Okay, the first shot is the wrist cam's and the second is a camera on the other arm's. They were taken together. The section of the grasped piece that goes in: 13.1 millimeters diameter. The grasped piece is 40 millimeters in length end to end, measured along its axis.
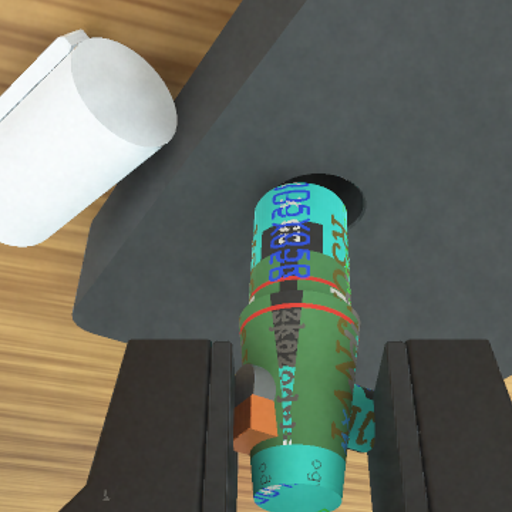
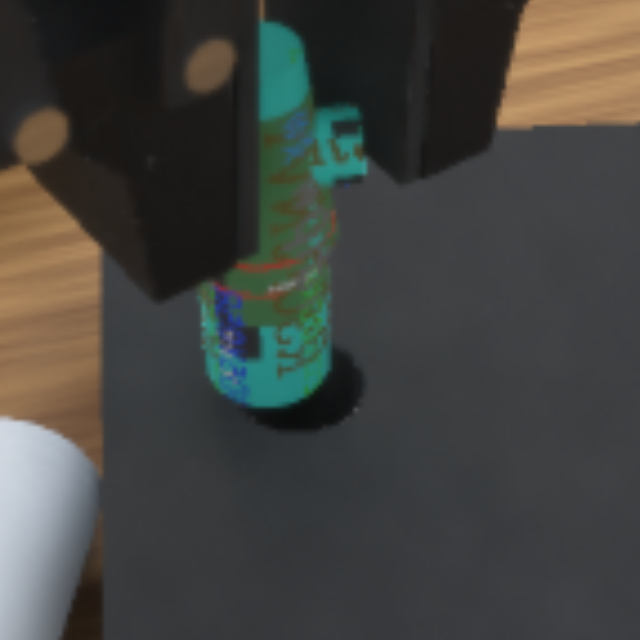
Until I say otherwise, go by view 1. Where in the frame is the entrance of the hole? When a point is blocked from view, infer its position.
(315, 207)

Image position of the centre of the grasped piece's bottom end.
(300, 212)

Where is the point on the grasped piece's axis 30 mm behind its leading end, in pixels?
(298, 412)

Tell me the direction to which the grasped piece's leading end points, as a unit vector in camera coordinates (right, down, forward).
[0.04, -0.71, 0.70]

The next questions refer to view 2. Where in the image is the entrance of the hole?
(297, 383)

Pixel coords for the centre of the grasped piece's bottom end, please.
(268, 364)

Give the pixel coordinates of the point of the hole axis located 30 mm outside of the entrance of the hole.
(300, 155)

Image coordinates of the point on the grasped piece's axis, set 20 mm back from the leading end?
(259, 220)

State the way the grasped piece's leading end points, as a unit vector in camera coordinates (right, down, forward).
[0.04, 0.64, 0.76]

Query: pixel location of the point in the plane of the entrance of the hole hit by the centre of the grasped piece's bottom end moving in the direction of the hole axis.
(268, 381)

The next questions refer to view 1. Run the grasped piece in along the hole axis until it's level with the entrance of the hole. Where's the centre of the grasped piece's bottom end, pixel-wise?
(299, 199)

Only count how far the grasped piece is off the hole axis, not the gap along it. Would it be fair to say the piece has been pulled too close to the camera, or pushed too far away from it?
pulled

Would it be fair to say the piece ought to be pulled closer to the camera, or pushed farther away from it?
pushed

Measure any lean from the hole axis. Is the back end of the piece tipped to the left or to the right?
left

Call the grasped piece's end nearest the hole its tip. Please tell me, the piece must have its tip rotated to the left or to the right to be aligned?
To the left.
